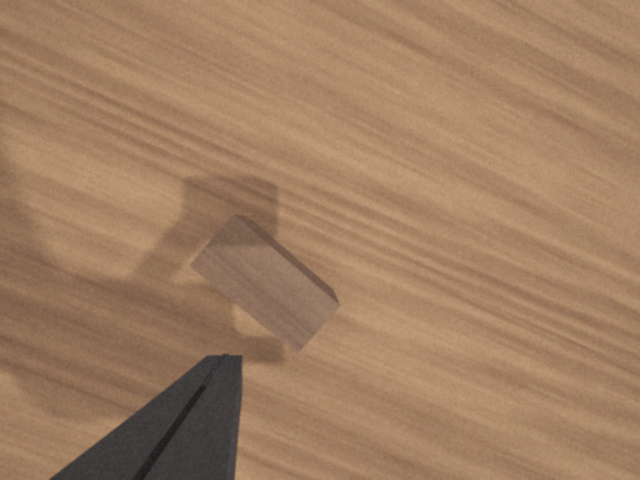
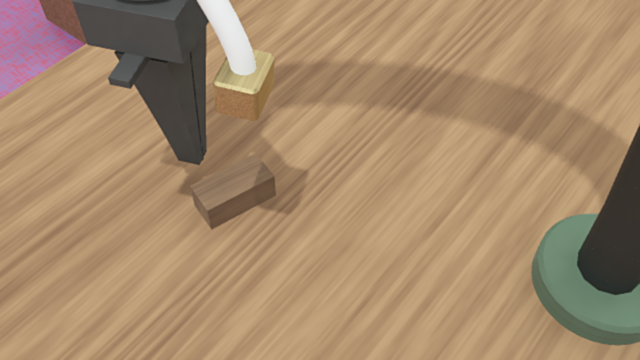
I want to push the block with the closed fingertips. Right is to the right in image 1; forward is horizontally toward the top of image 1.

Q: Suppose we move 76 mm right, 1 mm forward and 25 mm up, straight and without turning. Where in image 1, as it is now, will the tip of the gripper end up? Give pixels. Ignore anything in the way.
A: (436, 405)

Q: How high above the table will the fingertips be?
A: 42 mm

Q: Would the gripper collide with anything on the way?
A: No

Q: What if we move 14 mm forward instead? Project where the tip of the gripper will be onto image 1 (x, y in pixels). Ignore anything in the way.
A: (225, 340)
